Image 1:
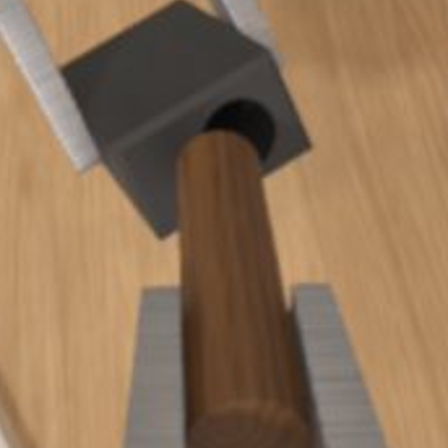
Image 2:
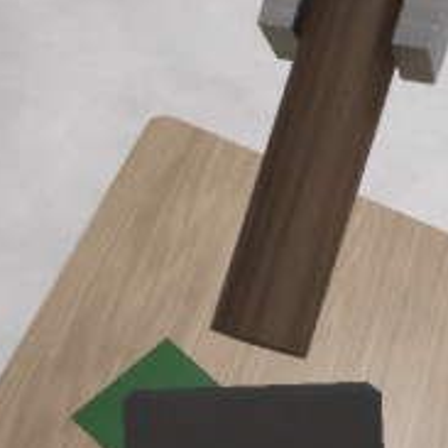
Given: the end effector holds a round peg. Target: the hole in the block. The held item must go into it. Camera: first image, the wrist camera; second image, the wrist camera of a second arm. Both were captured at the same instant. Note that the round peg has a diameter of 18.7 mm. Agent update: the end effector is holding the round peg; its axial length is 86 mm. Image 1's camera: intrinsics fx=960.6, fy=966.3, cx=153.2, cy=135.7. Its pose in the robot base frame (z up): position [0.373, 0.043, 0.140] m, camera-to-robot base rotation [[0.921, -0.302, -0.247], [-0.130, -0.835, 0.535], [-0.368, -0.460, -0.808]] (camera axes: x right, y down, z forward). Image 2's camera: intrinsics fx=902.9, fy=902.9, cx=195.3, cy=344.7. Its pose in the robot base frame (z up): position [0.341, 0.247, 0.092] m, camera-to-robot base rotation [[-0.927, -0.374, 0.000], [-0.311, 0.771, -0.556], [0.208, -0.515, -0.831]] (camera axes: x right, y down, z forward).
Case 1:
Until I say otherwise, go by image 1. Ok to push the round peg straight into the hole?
Not yet. Tilt the round peg's rear end 18.2° right and 6.4° toward the top of the picture, pivoting on its tip. Move the round peg 8.1 mm right and 3.8 mm toward the top of the picture. Then push it straight in.
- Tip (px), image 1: (218, 168)
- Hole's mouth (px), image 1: (238, 137)
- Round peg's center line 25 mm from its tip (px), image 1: (224, 226)
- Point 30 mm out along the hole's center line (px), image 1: (295, 184)
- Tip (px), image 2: (257, 343)
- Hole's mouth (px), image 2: (210, 387)
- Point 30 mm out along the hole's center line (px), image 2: (204, 225)
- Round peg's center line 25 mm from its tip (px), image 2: (297, 215)
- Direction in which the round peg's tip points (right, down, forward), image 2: [-0.30, 0.95, -0.03]
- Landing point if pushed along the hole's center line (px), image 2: (259, 385)
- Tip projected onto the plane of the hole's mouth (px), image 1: (206, 156)
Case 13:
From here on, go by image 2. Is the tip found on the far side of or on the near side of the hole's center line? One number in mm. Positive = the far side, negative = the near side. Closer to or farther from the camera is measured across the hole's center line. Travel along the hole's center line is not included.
0.8
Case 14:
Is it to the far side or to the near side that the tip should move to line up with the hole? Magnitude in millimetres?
Near side, 0.8 mm
